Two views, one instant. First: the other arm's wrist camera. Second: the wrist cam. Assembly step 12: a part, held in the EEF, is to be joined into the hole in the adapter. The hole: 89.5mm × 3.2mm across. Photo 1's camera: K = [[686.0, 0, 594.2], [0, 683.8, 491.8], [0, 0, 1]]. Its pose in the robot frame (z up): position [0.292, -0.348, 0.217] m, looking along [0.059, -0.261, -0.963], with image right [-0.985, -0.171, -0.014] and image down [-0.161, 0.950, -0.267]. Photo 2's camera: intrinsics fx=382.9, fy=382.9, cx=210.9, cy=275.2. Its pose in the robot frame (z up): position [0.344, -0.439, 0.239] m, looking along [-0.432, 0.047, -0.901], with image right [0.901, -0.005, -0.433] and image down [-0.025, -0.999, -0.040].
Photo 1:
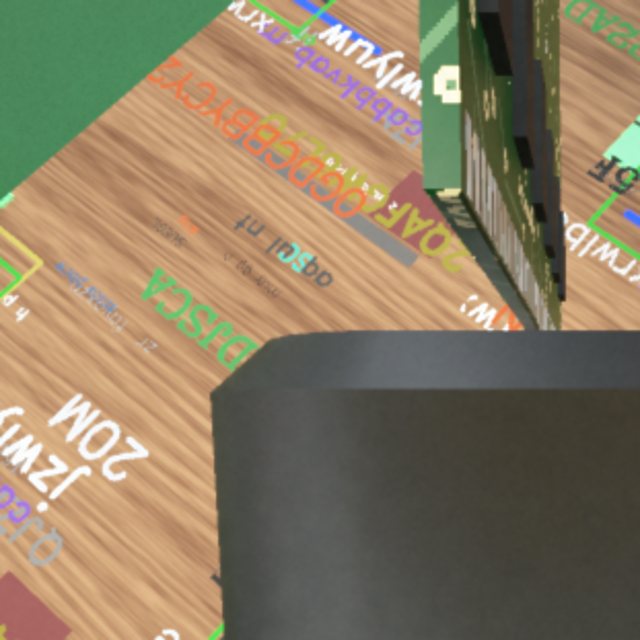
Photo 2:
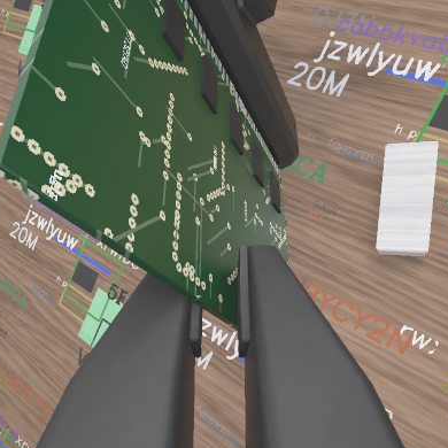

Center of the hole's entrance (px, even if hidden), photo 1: (547, 396)
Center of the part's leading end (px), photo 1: (534, 334)
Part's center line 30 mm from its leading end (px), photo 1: (531, 33)
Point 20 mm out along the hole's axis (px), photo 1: (546, 207)
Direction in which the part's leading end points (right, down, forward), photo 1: [0.00, 1.00, 0.10]
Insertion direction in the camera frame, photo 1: [0.00, 0.99, 0.10]
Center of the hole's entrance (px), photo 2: (220, 60)
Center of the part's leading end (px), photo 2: (220, 68)
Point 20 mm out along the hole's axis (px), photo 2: (220, 114)
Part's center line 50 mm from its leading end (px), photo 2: (220, 236)
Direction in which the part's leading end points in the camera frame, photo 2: [0.01, -0.90, 0.43]
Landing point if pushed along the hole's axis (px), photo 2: (220, 51)
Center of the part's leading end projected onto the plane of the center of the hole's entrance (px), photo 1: (534, 395)
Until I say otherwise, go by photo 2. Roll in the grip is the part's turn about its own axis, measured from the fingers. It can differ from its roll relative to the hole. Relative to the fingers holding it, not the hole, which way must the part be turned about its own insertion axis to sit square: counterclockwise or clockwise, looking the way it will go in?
Clockwise
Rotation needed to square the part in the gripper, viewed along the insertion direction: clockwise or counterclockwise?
Clockwise
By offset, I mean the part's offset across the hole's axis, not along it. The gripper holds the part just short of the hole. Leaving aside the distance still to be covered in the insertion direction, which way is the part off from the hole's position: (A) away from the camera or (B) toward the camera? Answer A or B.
B
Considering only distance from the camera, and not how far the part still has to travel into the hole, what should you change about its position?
Move it farther from the camera
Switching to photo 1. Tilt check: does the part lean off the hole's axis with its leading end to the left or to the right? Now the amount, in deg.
Right, 0.1°
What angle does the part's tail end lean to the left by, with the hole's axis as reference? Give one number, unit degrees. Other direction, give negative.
0.1
